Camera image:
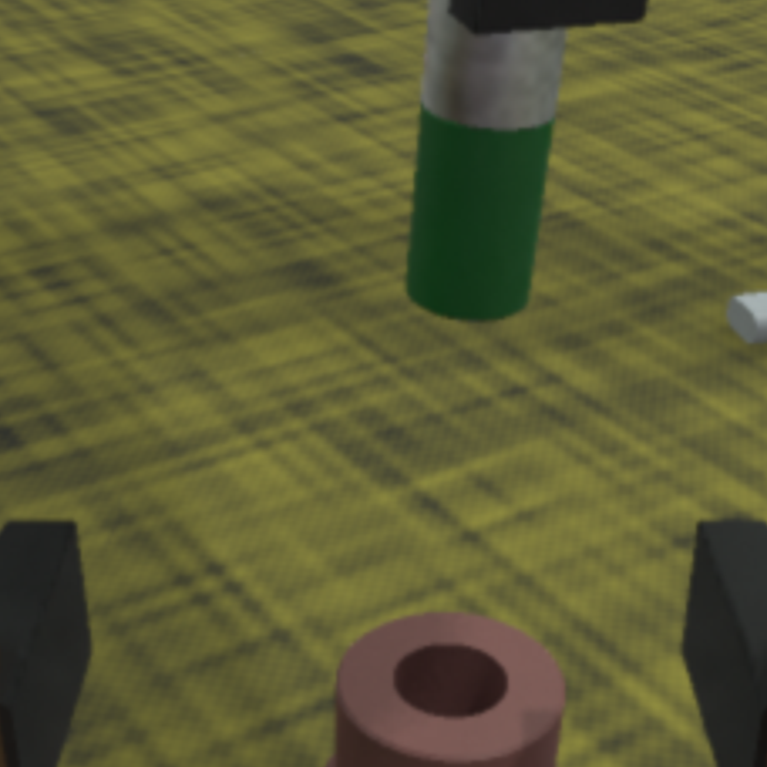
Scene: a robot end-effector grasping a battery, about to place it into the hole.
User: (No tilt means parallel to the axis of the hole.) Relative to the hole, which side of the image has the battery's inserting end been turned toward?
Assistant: Left
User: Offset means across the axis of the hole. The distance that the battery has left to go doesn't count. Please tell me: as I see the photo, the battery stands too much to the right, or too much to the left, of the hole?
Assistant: Too much to the left
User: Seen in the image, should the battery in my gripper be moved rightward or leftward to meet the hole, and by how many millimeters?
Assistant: Rightward, 0.9 mm
